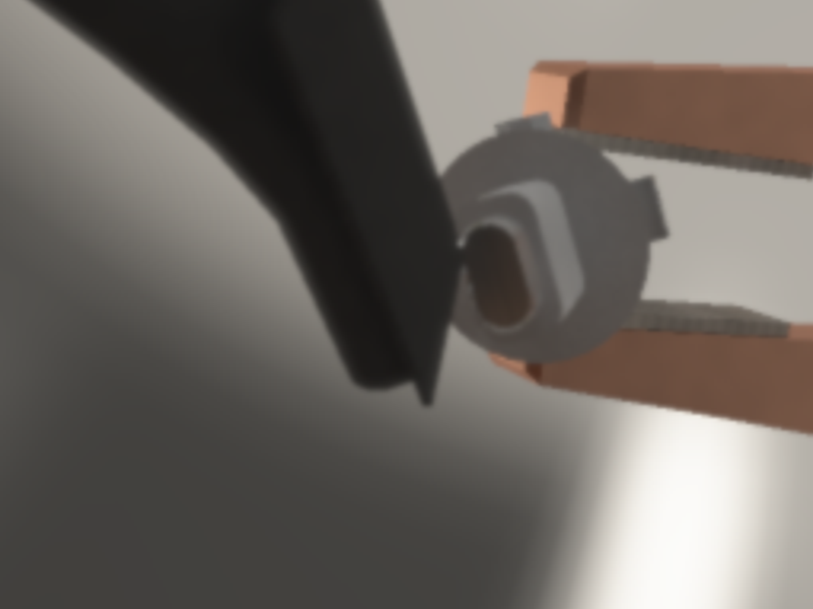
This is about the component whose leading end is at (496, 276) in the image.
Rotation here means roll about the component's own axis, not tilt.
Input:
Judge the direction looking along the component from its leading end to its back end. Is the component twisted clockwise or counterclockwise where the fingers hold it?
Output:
Counterclockwise

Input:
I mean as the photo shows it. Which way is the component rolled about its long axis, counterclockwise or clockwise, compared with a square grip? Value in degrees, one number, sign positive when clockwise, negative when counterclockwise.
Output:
-24.1

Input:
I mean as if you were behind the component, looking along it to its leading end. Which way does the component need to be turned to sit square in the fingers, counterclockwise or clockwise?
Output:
Counterclockwise

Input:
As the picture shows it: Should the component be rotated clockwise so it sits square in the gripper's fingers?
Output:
Yes
